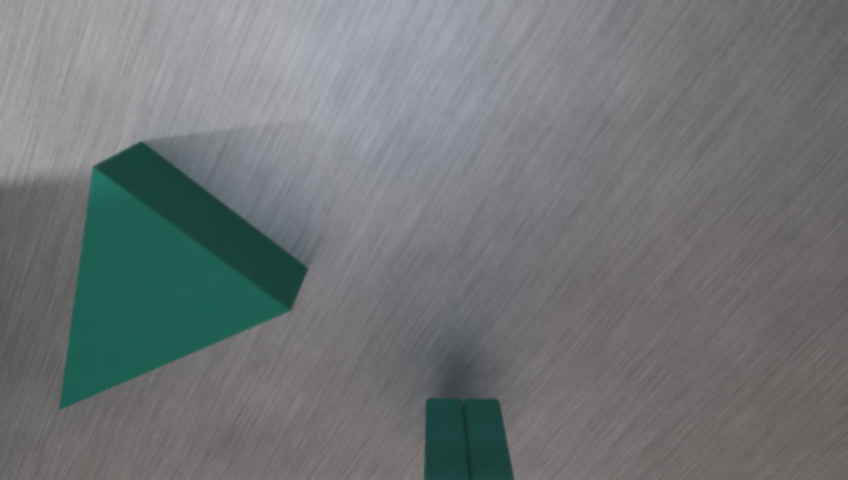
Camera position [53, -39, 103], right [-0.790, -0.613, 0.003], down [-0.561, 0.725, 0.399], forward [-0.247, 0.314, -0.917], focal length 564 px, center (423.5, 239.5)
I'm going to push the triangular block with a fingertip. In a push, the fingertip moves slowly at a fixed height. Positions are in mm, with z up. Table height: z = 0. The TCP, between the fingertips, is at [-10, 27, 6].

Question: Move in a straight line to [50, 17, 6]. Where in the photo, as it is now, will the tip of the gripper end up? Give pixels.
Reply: [249, 259]

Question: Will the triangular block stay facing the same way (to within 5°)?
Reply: No.

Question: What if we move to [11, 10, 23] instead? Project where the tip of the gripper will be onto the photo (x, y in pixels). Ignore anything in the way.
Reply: [435, 392]

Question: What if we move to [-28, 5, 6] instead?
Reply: [590, 416]

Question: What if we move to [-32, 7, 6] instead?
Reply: [597, 431]

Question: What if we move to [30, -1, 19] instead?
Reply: [385, 280]
